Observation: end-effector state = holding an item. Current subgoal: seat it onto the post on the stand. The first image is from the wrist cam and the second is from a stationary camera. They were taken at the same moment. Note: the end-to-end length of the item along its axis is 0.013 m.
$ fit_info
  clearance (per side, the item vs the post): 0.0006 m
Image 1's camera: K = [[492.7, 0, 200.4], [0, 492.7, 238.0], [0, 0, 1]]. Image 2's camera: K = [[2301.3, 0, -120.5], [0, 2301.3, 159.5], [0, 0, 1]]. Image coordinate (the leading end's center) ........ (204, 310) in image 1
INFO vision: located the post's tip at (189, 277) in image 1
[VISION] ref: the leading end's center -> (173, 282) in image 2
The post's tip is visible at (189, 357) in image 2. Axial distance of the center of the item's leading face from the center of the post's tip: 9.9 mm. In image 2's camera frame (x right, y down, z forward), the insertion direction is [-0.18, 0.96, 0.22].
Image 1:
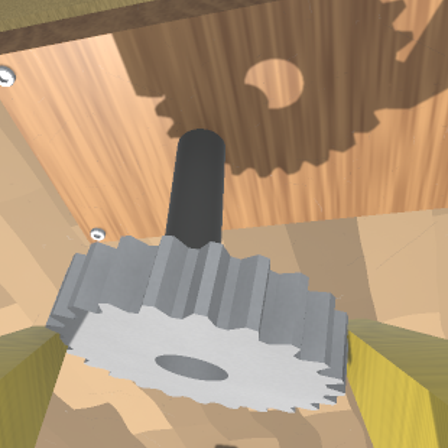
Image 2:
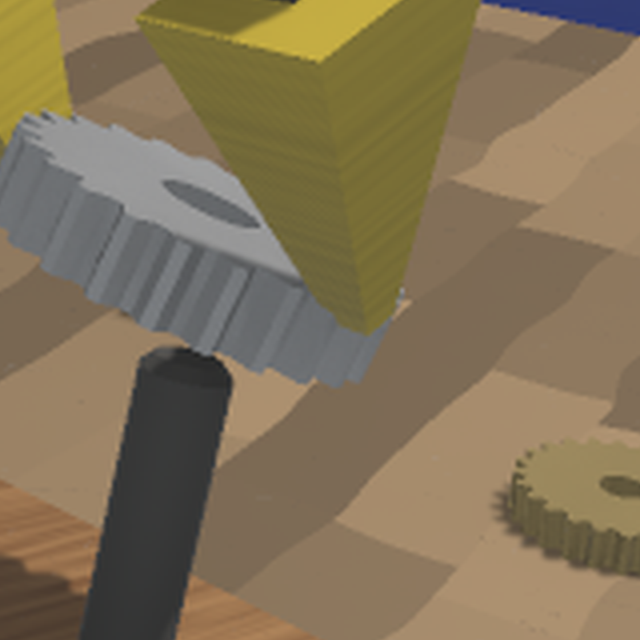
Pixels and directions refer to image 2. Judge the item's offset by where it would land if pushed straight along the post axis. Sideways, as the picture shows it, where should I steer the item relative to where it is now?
Further right

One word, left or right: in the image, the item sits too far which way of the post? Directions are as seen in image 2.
left

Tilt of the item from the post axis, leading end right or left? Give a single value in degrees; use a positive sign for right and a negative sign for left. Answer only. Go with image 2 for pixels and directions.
-12

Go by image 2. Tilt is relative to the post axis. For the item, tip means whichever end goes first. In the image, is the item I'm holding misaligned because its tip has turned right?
No

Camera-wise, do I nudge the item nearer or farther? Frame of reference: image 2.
nearer

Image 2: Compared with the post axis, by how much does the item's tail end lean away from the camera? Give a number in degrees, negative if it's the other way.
0
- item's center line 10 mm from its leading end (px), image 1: (194, 356)
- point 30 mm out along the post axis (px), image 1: (177, 407)
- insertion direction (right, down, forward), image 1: [0.06, -0.77, 0.63]
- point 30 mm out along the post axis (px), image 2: (235, 154)
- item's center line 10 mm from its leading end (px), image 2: (203, 219)
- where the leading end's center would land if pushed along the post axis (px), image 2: (159, 348)
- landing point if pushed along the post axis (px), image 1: (206, 272)
